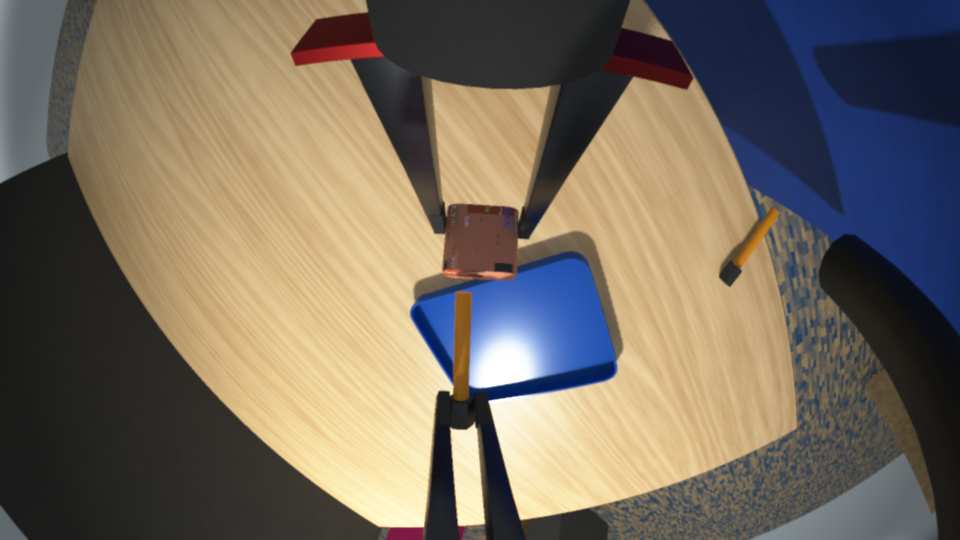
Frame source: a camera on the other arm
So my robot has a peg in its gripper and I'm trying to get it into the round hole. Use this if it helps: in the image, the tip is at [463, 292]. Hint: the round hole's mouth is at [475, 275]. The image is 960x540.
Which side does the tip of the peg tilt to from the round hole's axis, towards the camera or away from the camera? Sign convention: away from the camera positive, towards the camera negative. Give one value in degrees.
-16

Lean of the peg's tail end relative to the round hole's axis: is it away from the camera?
Yes

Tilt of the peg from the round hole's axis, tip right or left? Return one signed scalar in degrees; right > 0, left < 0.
-2

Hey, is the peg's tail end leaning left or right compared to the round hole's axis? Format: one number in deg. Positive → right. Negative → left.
2

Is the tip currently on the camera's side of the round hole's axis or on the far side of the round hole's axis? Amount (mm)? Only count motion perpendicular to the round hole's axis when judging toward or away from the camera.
Hard to tell from this view: somewhere between 11.0 mm to the camera's side and 2.0 mm to the far side. A closer look or another angle would help.
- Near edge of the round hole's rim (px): [475, 274]
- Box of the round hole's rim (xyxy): [467, 273, 483, 277]
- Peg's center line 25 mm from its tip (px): [462, 336]
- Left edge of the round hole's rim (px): [467, 275]
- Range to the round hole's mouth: 19.6 cm
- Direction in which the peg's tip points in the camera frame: [0.04, -1.00, -0.07]
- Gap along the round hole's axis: 10.4 mm
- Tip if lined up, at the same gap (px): [474, 294]
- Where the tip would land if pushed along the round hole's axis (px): [465, 273]
